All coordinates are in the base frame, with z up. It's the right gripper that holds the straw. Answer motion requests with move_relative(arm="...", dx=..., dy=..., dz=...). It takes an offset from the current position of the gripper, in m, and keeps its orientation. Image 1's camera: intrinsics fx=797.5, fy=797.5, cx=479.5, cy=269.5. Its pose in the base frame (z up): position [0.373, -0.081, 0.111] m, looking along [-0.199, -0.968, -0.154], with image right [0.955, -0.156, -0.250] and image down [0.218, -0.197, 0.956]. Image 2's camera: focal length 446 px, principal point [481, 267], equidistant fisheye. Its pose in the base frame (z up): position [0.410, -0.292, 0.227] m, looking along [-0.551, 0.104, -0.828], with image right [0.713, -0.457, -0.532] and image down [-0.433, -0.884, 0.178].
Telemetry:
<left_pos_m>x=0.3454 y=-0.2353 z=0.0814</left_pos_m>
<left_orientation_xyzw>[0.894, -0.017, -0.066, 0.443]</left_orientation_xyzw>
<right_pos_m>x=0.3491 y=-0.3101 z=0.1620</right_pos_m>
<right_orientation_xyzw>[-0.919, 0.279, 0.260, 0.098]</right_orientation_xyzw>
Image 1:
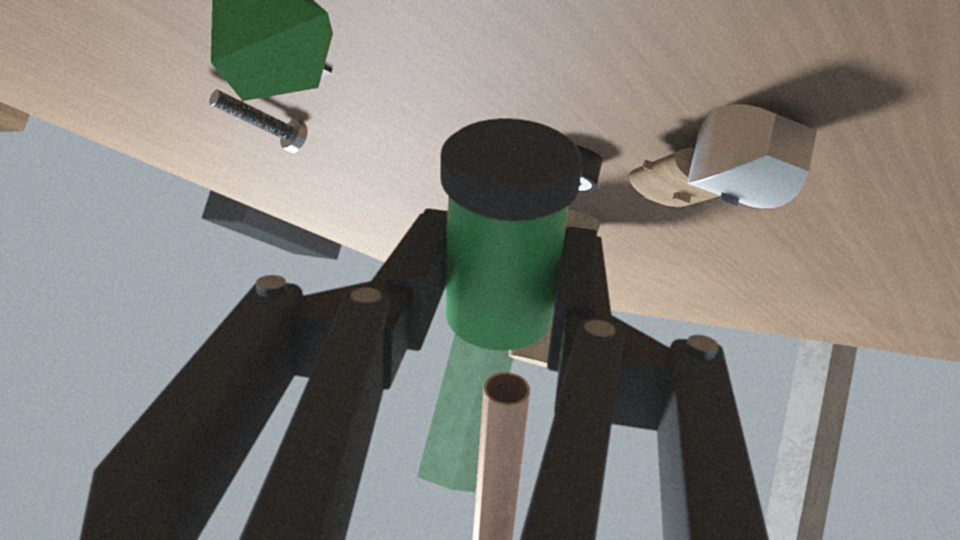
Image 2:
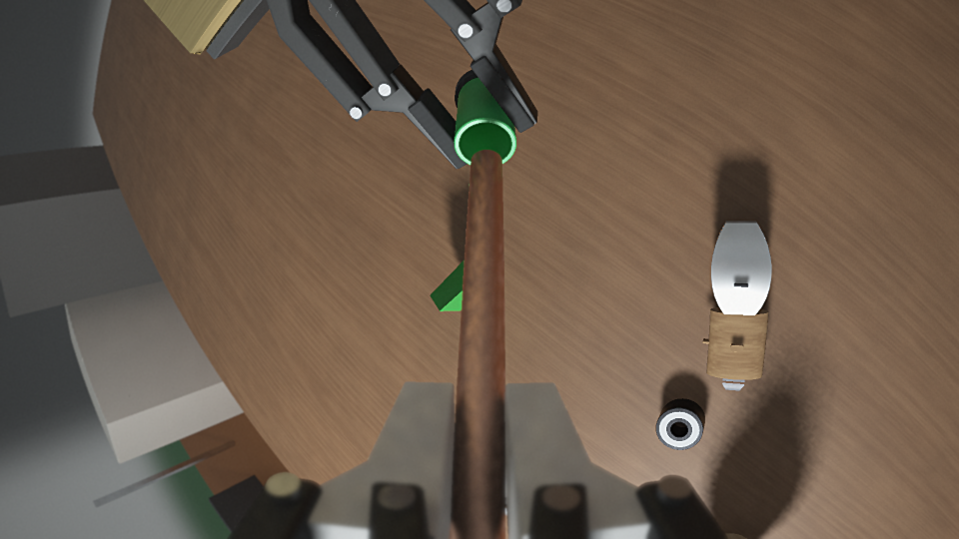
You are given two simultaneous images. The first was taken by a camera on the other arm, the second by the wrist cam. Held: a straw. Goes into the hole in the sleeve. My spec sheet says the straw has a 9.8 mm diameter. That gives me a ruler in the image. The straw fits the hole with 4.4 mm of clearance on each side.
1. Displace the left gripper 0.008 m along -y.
move_relative(arm="left", dx=0.0000, dy=-0.0080, dz=0.0000)
